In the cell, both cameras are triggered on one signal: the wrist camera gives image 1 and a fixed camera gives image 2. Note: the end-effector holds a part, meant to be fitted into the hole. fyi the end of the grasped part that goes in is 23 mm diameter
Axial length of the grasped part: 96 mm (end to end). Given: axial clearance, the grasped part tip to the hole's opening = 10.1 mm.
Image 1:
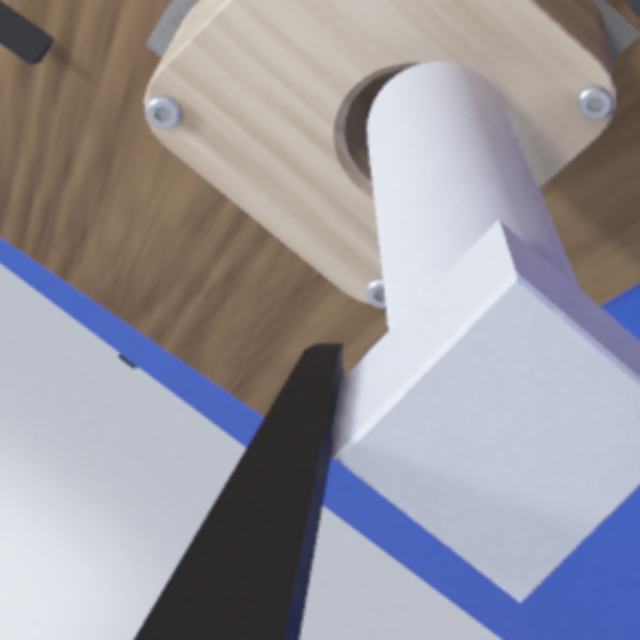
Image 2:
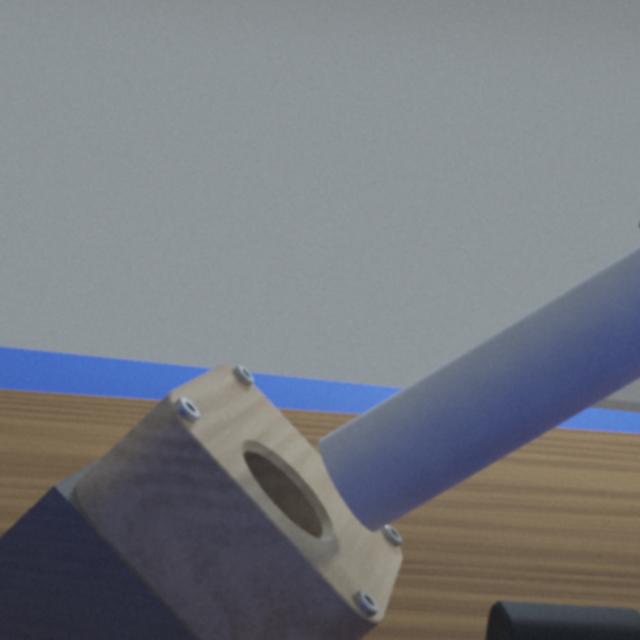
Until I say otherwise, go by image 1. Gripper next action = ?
Tilt the part's rear end 6.6 degrees left and 8.8 degrees farther from the camera, pivoting on its tip. Shift the part 4 mm left and 7 mm farther from the camera. Then slide it straight in.
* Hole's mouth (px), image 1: (415, 138)
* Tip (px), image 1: (438, 129)
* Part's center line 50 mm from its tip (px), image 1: (470, 254)
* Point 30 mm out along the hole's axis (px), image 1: (402, 229)
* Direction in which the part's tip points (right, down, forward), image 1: [-0.11, -0.23, 0.97]
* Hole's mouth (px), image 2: (288, 489)
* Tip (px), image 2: (348, 484)
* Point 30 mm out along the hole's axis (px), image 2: (390, 396)
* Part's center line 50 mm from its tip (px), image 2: (552, 363)
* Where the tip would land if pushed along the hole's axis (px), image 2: (315, 515)
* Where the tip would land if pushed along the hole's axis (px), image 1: (441, 102)
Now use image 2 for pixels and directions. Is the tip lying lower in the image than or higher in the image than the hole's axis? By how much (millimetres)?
Lower, 8 mm
